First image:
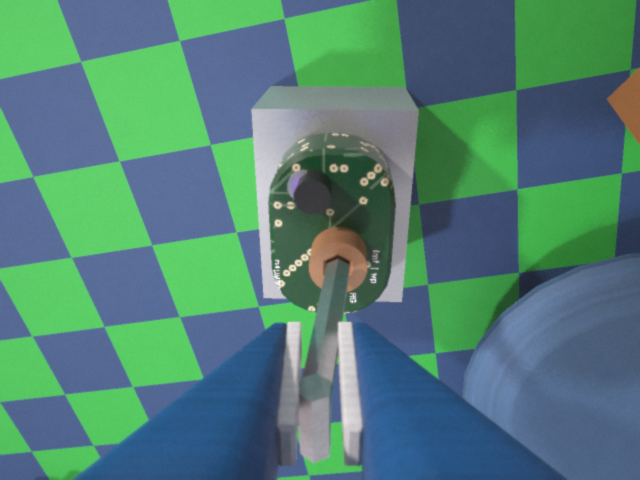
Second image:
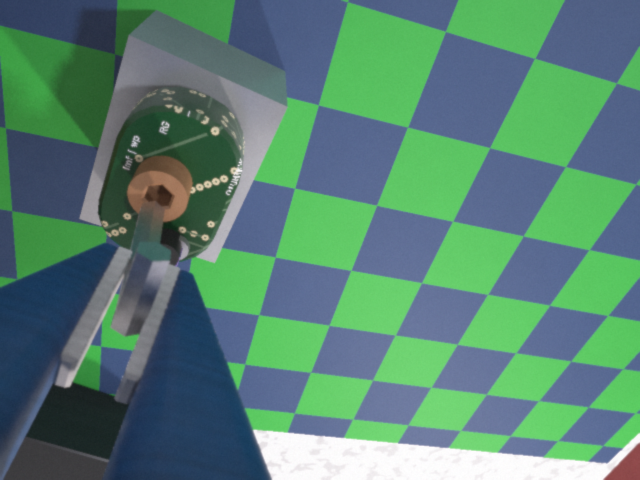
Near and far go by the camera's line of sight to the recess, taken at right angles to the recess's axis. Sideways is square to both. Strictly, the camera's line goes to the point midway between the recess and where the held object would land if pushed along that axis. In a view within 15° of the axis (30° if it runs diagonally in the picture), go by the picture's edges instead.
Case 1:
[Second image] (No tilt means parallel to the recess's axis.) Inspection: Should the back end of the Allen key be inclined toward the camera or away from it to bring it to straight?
The back end should be inclined 6° away from the camera.

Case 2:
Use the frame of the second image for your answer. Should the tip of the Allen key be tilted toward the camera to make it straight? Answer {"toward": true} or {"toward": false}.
{"toward": true}

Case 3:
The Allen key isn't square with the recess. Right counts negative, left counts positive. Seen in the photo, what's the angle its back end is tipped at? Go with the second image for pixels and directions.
-5°

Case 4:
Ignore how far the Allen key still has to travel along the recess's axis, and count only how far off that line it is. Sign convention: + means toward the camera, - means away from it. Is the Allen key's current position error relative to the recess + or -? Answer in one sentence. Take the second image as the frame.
The error is -.
